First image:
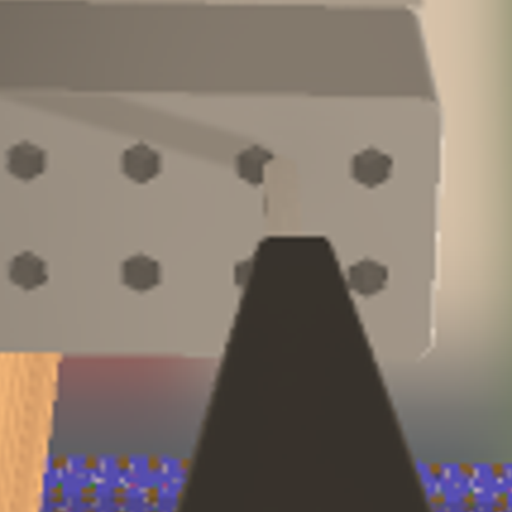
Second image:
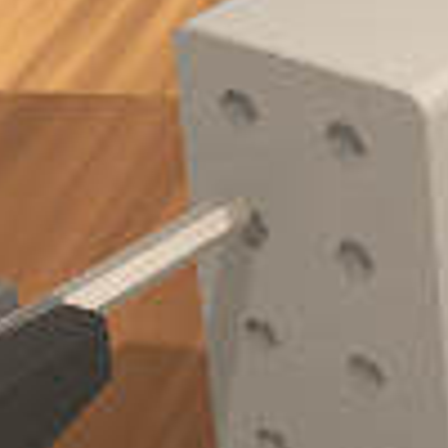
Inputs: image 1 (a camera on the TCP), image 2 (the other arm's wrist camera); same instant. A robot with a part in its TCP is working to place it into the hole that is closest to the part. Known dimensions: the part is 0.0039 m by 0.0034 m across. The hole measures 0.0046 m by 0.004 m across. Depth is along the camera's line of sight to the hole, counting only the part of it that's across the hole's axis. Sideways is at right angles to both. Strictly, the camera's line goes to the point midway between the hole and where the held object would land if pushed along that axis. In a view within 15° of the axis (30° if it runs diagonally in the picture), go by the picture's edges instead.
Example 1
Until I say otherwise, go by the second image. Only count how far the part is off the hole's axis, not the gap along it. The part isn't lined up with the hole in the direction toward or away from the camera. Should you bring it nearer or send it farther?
Farther

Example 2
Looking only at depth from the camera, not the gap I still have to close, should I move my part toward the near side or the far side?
Toward the far side.

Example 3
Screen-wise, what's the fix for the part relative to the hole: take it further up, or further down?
Take it further down on the screen.
